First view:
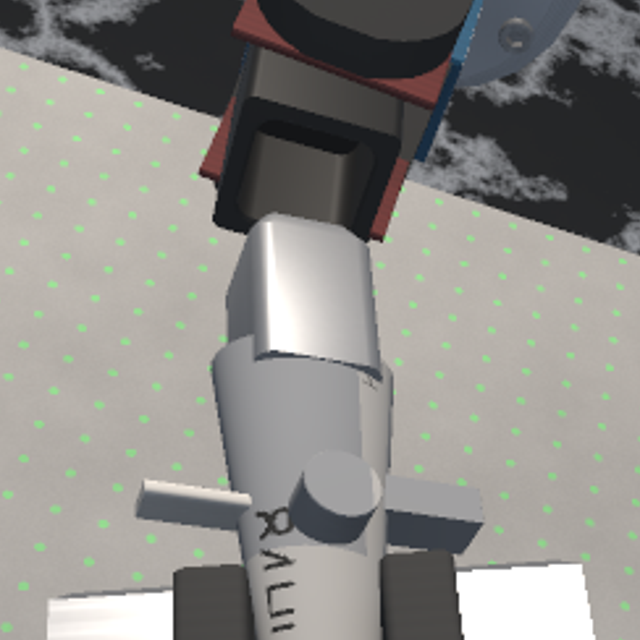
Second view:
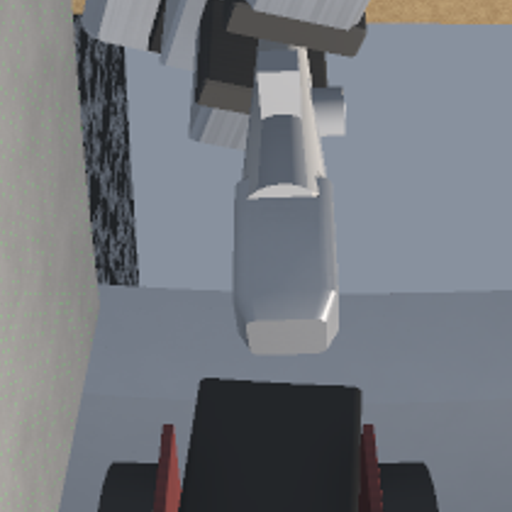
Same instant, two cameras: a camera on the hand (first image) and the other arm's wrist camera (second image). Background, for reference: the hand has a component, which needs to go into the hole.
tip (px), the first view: (295, 253)
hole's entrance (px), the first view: (304, 183)
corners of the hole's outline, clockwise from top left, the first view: (260, 116), (379, 149), (345, 245), (233, 215)
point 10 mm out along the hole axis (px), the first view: (297, 241)
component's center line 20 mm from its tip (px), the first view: (304, 407)
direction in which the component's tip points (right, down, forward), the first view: [-0.05, -0.84, 0.54]
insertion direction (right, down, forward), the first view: [0.07, -0.77, 0.64]
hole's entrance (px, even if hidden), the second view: (280, 422)
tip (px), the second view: (287, 337)
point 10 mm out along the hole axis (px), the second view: (287, 349)
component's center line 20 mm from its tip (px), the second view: (284, 200)
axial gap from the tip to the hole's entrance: 12 mm
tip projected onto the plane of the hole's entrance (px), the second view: (279, 422)
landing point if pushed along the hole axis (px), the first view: (304, 184)

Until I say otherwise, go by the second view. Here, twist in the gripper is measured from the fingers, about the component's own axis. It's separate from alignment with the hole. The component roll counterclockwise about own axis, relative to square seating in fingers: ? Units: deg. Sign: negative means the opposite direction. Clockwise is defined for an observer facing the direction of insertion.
-20

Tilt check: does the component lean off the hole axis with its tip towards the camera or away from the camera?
away

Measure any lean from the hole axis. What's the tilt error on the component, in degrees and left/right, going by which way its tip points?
5° right

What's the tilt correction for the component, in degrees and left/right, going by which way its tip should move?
5° left
